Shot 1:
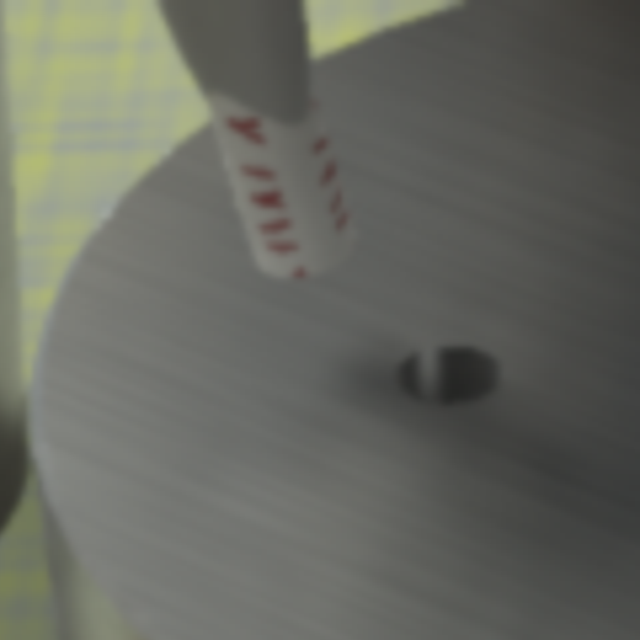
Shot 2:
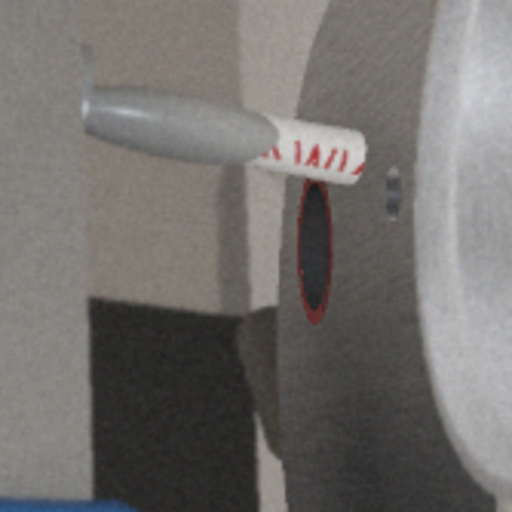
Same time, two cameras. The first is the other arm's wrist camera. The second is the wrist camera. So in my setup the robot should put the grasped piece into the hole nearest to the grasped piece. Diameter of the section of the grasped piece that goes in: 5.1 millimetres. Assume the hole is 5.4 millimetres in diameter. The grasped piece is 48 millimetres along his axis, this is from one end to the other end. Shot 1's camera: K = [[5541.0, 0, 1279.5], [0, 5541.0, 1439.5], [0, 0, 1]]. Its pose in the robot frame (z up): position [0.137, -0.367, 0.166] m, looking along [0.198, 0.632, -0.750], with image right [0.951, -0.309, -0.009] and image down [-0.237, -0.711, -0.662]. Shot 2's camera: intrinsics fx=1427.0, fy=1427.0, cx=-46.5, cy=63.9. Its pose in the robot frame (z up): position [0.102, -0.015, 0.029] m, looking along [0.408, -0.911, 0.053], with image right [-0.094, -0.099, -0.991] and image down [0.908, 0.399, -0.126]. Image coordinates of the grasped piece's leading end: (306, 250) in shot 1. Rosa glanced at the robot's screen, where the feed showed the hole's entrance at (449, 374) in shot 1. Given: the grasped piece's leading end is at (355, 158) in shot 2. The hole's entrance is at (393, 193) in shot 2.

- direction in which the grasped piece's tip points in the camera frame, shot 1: [0.13, 0.69, 0.71]
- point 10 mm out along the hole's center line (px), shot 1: (437, 200)
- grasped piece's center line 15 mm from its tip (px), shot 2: (197, 129)
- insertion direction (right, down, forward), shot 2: [1.00, 0.03, -0.03]
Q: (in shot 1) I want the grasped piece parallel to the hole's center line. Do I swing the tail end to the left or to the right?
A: right
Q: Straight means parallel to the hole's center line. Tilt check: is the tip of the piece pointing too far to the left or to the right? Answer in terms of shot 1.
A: right
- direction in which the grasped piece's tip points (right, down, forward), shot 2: [0.98, 0.18, 0.07]
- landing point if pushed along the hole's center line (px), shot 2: (414, 160)
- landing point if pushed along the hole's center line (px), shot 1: (314, 343)
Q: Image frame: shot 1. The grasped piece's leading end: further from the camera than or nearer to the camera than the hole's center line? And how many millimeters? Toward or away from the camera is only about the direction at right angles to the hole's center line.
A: 3 mm further
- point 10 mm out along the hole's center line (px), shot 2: (289, 190)
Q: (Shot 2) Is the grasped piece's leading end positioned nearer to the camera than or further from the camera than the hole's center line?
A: nearer
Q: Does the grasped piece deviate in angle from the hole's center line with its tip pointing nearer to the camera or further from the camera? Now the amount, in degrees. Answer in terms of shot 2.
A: 6° further
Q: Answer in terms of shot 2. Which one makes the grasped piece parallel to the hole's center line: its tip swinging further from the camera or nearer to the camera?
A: nearer
